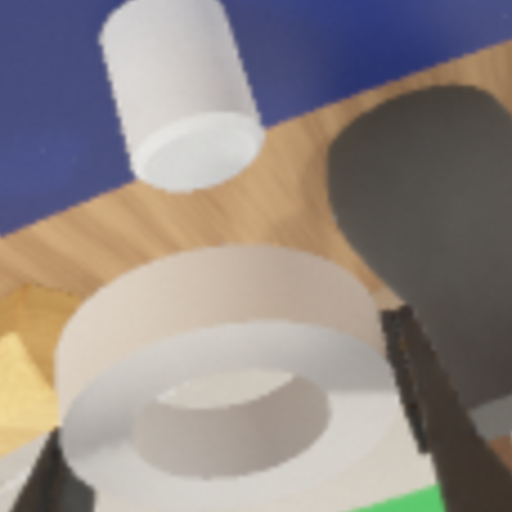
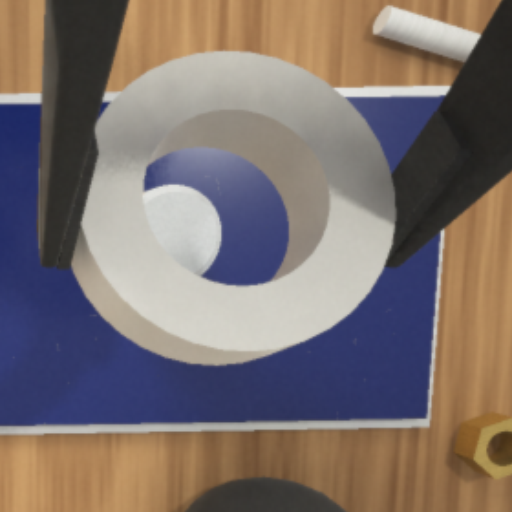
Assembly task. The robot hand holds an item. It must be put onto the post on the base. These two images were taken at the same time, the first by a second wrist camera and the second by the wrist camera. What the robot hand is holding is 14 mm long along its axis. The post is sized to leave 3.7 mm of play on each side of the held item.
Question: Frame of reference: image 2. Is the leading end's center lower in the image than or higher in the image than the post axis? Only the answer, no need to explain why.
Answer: higher
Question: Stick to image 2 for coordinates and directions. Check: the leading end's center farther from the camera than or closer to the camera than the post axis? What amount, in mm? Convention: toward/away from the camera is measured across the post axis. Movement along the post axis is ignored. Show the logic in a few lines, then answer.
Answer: Image 2: leading end at (205, 225), post at (173, 235)
Image 1: leading end at (219, 354), post at (201, 160)
Let g be the gap along the axis, d the offset away from image 2's camera, and s the offset downward in image 2
s ≈ -1.2 mm
In image 2 it looks 5.7 mm out along the axis: 0.31 g + 0.95 d + 0.01 s = 5.7
In image 1 it looks 30.9 mm out along the axis: 0.87 g - 0.15 d + 0.48 s = 30.9
Solving: g = 35.2 mm, d = -5.5 mm
Answer: 5.5 mm closer
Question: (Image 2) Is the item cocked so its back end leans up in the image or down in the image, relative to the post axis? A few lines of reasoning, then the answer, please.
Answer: Leading end at (205, 225)
10 mm back along its center line: (226, 205)
If it were straight, that would be at (226, 222)
The difference has a component of 16.9 px up in the image
At about 5.83 px/mm, that's 16.9 / 5.83 = 2.9 mm
Its back end leans asin(2.9 / 10) = 17° that way, so its leading end points down in the image
Answer: up
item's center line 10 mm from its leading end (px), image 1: (228, 405)
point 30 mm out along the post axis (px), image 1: (244, 313)
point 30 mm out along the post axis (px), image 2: (224, 229)
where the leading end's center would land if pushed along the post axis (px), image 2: (148, 233)
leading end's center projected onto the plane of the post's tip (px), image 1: (169, 171)
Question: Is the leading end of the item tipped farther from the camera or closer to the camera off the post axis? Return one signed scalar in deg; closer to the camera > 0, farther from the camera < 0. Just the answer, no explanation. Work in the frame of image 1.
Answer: -16
